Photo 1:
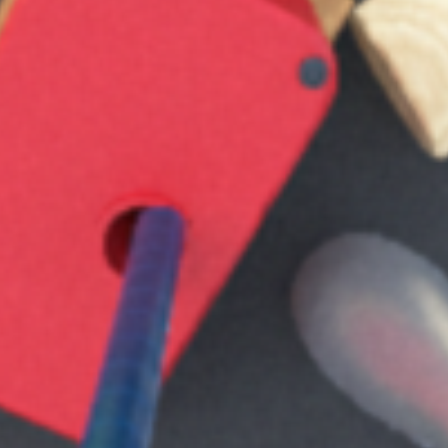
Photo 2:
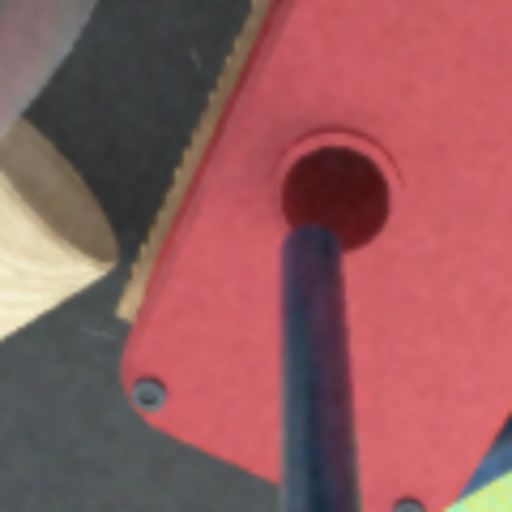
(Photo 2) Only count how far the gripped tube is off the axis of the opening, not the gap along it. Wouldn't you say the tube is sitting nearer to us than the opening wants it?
No
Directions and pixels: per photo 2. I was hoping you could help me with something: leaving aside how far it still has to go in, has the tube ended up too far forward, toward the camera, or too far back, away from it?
back
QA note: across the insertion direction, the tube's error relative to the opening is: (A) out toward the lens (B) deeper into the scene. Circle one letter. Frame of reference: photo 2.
B
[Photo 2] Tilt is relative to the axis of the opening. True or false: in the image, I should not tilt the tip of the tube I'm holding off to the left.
True
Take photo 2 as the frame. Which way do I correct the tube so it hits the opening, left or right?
right
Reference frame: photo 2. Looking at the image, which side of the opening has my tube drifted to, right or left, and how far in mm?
Left, 2 mm
